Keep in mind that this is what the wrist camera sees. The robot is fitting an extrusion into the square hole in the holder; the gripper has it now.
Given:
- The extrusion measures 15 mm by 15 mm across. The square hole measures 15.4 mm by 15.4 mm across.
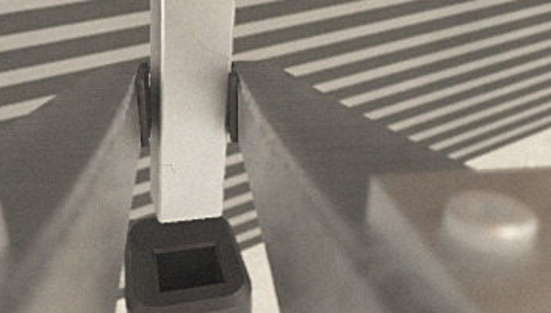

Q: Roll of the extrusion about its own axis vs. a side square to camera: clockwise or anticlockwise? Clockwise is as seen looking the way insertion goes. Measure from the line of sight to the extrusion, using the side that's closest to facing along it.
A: anticlockwise

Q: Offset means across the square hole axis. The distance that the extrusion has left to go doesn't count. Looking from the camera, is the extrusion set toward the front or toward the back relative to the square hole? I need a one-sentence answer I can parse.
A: It is set toward the back.

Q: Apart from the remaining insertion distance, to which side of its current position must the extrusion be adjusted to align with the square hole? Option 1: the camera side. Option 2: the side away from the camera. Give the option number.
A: 1

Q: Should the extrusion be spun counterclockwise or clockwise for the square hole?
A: Clockwise

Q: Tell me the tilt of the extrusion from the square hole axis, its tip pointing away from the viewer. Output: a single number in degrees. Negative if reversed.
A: 1

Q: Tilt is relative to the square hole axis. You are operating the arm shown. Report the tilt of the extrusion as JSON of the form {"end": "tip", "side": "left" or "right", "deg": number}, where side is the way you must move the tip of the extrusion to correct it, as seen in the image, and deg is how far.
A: {"end": "tip", "side": "right", "deg": 4}

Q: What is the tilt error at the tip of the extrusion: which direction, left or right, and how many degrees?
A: Left, 4°

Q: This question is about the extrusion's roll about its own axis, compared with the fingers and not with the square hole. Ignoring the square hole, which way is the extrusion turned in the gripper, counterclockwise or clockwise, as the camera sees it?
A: It's turned counterclockwise in the gripper.

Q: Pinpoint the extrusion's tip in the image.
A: [184, 202]

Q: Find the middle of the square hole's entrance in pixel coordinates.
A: [188, 265]

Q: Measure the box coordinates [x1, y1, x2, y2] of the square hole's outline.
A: [155, 243, 225, 290]

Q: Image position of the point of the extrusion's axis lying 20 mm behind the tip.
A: [187, 126]

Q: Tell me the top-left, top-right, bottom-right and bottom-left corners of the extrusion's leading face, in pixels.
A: [149, 190], [207, 185], [222, 215], [158, 223]

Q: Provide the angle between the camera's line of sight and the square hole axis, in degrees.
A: 53 degrees

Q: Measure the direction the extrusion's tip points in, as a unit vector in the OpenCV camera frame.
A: [-0.07, 0.92, 0.38]

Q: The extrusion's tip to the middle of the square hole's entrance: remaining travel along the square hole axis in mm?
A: 15.5 mm

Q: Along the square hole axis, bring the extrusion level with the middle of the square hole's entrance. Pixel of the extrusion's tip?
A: [187, 255]
